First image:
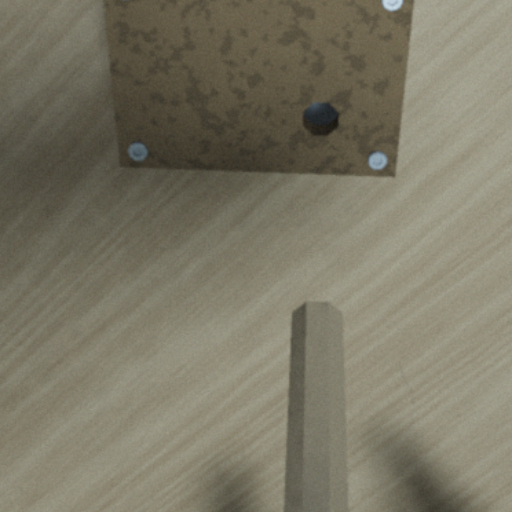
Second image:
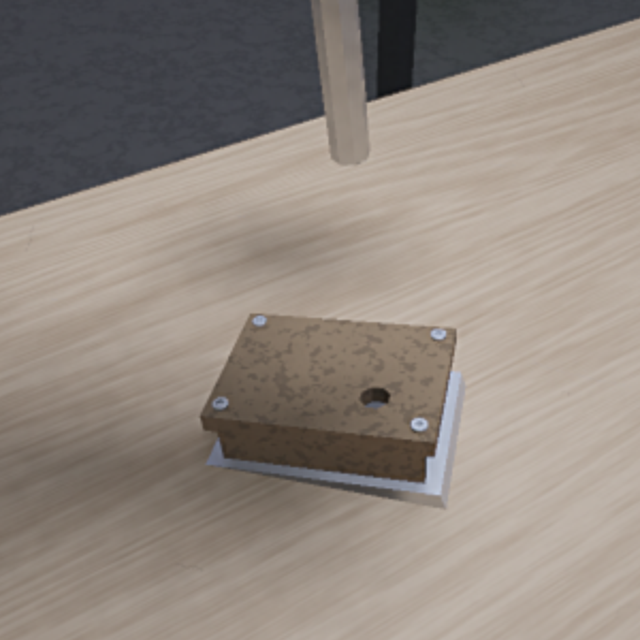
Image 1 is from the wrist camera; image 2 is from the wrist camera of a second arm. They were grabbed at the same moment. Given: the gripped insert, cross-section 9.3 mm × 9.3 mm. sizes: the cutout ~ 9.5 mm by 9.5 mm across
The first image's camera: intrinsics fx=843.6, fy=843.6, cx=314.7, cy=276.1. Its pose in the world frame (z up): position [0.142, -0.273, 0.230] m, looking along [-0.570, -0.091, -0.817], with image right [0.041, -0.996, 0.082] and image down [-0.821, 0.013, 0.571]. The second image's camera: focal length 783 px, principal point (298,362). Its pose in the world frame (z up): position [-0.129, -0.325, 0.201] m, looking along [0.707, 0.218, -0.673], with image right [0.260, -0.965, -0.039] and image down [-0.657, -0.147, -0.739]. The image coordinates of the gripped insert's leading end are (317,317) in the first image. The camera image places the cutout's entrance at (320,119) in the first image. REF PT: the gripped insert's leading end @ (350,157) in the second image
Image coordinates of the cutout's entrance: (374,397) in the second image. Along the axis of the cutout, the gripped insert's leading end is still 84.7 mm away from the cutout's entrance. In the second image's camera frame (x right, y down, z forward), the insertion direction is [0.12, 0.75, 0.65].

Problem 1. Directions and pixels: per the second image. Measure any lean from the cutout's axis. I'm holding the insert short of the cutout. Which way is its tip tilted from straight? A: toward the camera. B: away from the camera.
B

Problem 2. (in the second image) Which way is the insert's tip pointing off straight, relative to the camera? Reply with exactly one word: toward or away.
away

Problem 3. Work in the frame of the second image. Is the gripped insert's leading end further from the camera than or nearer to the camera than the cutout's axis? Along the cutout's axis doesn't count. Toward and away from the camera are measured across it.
nearer

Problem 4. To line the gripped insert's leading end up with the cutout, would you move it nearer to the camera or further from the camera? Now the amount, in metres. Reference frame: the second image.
0.0013 m further
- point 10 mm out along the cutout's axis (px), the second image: (373,374)
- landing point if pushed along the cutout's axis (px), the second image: (370,400)
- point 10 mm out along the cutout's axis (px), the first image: (321,135)
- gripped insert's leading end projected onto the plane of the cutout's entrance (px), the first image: (316,124)

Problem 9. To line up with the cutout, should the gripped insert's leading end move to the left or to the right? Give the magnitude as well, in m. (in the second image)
0.0014 m right
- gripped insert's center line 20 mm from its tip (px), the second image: (342,80)
